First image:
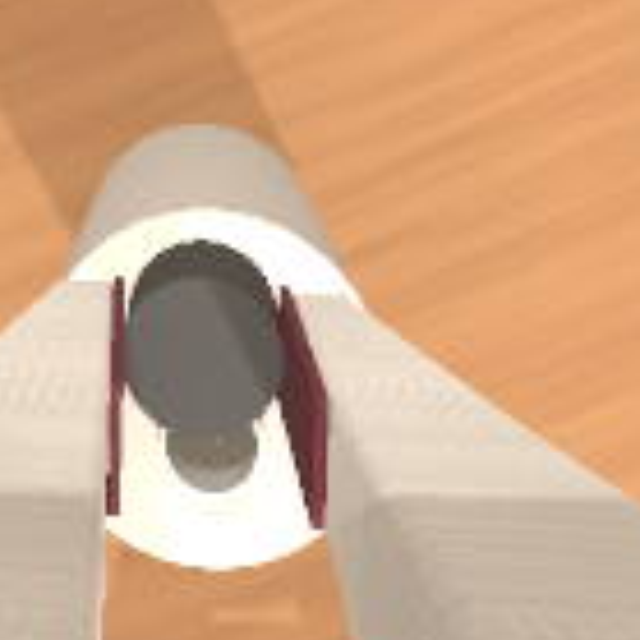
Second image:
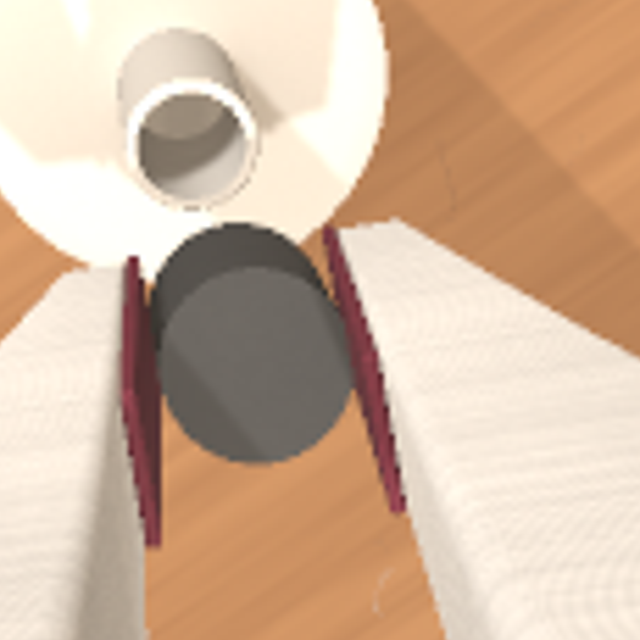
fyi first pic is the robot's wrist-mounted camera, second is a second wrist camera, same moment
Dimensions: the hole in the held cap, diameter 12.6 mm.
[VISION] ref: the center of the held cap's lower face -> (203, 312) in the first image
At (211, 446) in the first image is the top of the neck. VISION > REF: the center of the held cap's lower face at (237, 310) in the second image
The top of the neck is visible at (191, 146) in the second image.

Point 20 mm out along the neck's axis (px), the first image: (215, 525)
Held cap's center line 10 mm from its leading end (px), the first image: (201, 348)
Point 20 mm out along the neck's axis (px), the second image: (212, 237)
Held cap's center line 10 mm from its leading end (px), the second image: (252, 354)
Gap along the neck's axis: 2.3 mm
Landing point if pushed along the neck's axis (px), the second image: (234, 299)
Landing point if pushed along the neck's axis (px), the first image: (202, 307)

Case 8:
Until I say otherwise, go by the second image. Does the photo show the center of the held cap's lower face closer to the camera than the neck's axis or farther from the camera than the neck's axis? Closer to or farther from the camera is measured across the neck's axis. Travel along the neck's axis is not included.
Farther

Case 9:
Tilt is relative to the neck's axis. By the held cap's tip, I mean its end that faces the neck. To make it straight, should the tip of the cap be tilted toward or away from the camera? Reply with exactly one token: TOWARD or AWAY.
TOWARD

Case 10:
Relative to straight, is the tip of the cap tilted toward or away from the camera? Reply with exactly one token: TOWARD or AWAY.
AWAY

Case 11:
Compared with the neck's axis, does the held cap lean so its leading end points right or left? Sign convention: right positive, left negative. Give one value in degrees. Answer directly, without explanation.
-2
